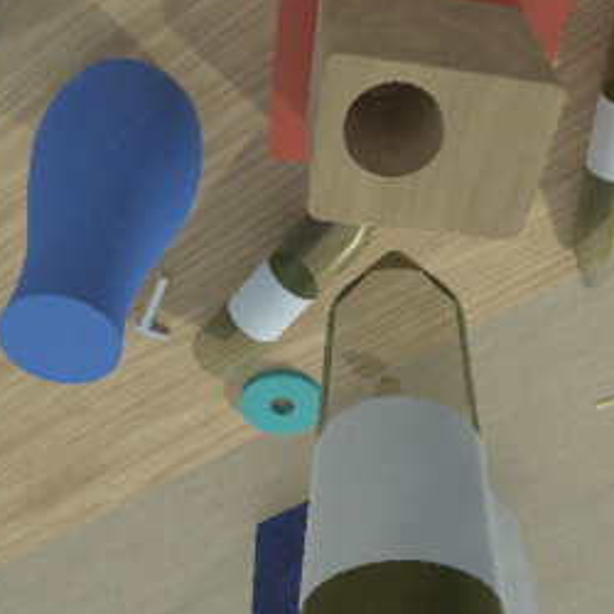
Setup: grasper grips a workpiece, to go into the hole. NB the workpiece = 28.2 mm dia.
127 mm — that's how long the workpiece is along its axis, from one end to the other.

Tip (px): [394, 264]
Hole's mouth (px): [394, 131]
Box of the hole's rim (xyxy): [342, 81, 444, 177]
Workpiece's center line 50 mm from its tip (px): [397, 407]
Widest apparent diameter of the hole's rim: 103 px
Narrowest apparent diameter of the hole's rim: 95 px
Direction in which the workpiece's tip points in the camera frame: [-0.02, -0.63, 0.78]
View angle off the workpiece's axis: 31°
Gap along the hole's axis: 73.5 mm
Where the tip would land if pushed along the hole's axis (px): [376, 114]
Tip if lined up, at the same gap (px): [417, 282]
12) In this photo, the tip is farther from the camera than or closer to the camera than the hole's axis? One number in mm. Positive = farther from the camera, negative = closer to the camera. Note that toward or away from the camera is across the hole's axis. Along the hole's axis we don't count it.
-6.0
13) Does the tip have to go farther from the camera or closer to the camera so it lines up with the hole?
Farther
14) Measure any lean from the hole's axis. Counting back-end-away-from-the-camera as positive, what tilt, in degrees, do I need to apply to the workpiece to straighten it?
6 degrees
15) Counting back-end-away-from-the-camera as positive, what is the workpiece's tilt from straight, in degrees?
-6 degrees
